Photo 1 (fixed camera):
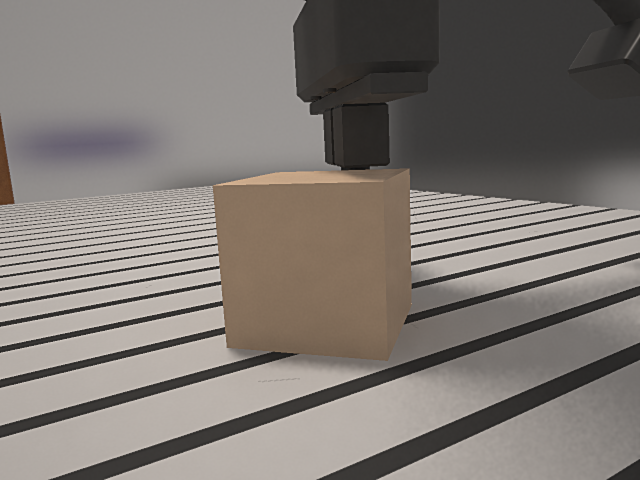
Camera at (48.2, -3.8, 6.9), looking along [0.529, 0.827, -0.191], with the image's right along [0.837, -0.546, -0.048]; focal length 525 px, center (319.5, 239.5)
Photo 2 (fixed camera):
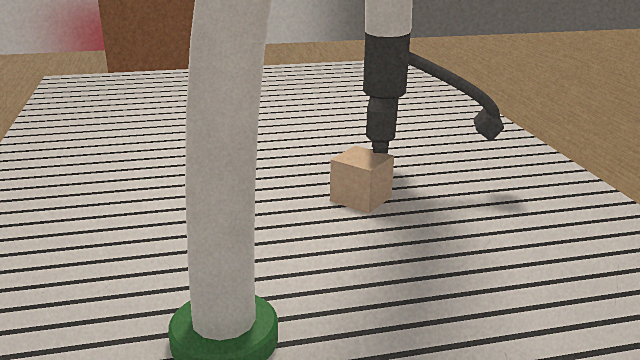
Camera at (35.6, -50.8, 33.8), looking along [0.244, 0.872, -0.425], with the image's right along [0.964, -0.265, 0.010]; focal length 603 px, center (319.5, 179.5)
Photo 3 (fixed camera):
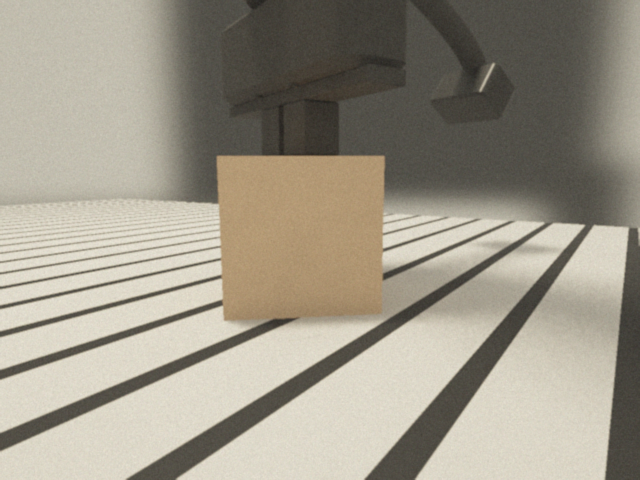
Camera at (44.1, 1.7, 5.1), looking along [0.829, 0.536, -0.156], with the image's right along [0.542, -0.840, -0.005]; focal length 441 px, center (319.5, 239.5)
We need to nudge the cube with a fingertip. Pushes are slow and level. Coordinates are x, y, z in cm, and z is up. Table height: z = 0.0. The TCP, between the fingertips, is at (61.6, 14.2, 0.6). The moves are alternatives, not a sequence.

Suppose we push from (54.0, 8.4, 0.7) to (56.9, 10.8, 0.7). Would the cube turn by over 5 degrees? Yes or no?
No

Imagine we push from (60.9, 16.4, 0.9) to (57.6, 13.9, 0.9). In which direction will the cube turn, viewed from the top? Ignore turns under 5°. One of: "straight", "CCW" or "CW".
CCW

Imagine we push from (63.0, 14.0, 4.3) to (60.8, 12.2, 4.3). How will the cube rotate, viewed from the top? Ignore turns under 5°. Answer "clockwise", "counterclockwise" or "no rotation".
clockwise

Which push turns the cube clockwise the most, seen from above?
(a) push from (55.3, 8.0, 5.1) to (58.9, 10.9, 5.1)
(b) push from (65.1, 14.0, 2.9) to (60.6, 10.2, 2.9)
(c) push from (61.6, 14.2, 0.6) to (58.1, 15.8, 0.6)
(b)

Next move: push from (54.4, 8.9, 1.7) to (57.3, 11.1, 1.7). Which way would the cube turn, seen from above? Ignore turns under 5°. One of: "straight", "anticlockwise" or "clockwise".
straight

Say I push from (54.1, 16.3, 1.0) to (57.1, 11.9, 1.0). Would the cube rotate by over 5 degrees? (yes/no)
yes

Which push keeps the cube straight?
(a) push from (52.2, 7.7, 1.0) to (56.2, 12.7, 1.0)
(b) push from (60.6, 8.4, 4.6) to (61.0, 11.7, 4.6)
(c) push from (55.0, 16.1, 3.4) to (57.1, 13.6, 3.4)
(c)

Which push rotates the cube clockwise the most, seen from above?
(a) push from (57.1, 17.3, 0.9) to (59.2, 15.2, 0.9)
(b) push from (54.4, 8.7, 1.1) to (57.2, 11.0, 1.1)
(a)
